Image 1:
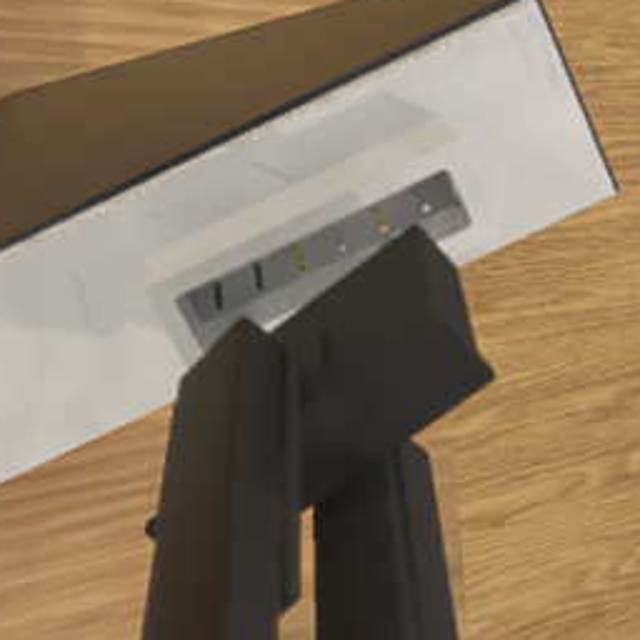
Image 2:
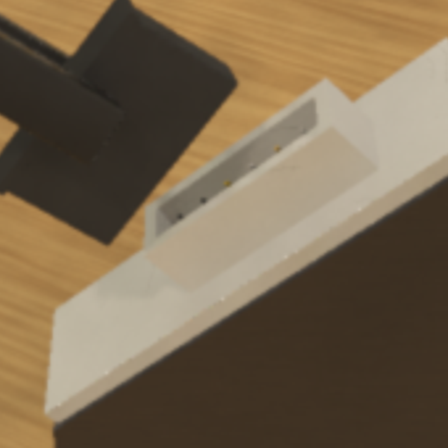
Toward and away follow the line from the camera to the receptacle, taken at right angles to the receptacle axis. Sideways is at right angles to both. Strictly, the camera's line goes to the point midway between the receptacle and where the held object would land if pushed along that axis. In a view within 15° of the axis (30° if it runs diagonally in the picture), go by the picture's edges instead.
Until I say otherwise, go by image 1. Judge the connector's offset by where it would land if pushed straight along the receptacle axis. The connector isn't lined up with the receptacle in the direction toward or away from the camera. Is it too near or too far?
Too far
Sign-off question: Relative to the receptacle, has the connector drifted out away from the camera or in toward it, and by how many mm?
Out away from the camera, 4.6 mm
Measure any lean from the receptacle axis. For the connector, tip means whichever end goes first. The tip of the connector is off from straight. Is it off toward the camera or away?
toward
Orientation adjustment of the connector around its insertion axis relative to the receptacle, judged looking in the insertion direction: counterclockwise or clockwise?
clockwise
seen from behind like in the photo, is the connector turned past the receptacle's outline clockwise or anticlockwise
anticlockwise
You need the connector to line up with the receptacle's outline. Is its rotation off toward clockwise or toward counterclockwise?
It's off toward counterclockwise.
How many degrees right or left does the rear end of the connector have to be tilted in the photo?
6° right.
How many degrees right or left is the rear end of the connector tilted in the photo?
6° left.
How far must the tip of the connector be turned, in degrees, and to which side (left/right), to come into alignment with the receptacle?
6 degrees, left
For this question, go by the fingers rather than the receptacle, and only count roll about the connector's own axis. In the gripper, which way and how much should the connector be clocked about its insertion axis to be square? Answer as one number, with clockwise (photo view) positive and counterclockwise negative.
-9°
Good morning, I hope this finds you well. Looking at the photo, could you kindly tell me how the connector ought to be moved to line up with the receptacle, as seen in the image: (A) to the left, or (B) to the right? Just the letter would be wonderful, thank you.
B
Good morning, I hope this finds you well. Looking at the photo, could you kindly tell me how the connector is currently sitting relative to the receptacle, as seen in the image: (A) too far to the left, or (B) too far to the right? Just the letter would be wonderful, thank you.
A
